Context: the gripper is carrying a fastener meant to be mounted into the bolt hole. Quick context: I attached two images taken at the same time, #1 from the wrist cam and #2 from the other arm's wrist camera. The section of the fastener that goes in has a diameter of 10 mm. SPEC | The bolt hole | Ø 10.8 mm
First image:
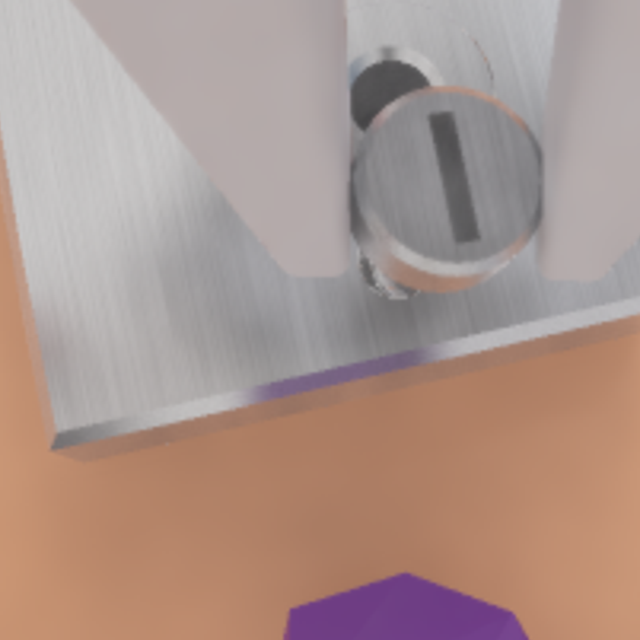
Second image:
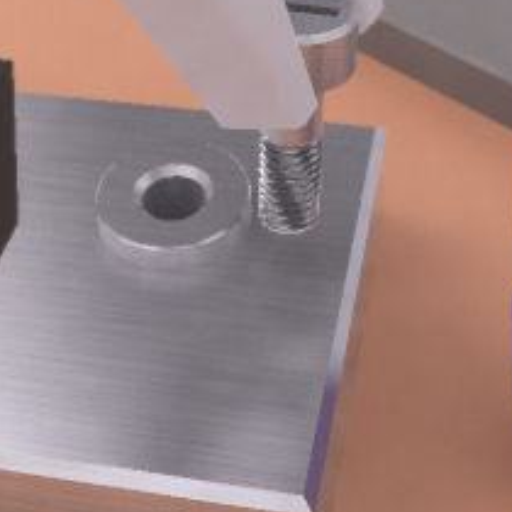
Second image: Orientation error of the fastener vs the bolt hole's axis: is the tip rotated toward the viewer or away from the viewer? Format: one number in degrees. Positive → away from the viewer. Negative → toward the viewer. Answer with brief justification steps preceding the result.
If it were straight, the fastener would be seen about 45° from end-on
It's seen about 53° from end-on
Its upper end leans 53 - 45 = 8° away from the viewer, so its tip points toward the viewer
Answer: -8
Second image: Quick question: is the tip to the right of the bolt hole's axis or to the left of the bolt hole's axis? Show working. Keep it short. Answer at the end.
Tip at (288, 217), bolt hole at (173, 191)
Gap along the axis ≈ 1.3 mm
Pushed straight in, it lands at (288, 222)
Its miss has a component of 113.1 px to the right
Scale that way ≈ 6.05 px/mm
Offset = 113.1 / 6.05 = 18.7 mm
Answer: Right
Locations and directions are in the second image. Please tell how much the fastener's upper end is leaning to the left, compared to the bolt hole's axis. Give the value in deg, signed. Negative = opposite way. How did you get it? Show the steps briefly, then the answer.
Tip at (288, 217)
30 mm back along its center line: (293, 57)
If it were straight, that would be at (282, 72)
The difference has a component of 13.2 px to the right
At about 6.67 px/mm, that's 13.2 / 6.67 = 2.0 mm
Its upper end leans asin(2.0 / 30) = 4° that way, so its tip points to the left
Answer: -4
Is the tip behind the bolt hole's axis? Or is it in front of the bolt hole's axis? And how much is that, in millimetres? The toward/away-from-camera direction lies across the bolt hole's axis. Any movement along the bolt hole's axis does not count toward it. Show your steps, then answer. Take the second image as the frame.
The second image: tip at (288, 217), bolt hole at (173, 191)
The first image: tip at (396, 259), bolt hole at (391, 97)
Let g be the gap along the axis, d the offset away from the second image's camera, and s the offset to the right in the second image
s ≈ 18.7 mm
In the second image it looks -6.3 mm out along the axis: 0.73 g + 0.69 d - 0.04 s = -6.3
In the first image it looks 0.1 mm across the axis (right is positive): 0.89 d + 0.45 s = 0.1
Solving: g = 1.2 mm, d = -9.3 mm
Answer: In front, 9.3 mm
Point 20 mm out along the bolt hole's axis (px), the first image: (389, 42)
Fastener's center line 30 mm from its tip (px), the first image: (439, 198)
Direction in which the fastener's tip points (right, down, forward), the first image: [-0.15, 0.15, 0.98]
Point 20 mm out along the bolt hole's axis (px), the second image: (162, 100)
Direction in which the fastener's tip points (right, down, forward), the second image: [-0.02, 0.88, 0.48]
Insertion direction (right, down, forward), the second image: [0.04, 0.80, 0.59]
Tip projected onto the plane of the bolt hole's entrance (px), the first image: (396, 261)
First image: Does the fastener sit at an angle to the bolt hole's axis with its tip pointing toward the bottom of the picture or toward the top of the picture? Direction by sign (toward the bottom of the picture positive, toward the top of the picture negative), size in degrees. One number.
0
